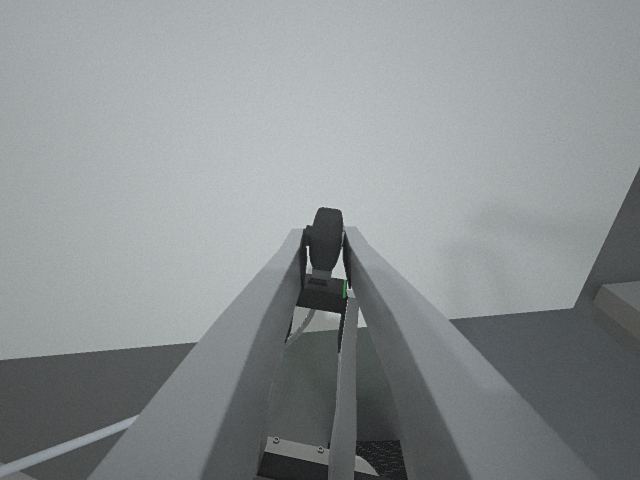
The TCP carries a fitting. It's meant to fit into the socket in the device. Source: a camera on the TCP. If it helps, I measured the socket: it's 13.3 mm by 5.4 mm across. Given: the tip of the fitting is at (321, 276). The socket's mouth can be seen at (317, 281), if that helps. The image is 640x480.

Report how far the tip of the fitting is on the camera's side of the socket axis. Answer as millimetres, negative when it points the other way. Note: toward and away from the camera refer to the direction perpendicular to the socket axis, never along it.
1
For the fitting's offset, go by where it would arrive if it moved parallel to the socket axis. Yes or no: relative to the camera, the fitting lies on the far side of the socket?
No
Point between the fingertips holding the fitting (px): (324, 243)
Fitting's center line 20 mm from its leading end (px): (324, 251)
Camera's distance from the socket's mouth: 15.9 cm
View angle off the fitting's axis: 45.3°
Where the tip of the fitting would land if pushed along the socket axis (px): (320, 284)
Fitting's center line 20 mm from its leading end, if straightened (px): (324, 250)
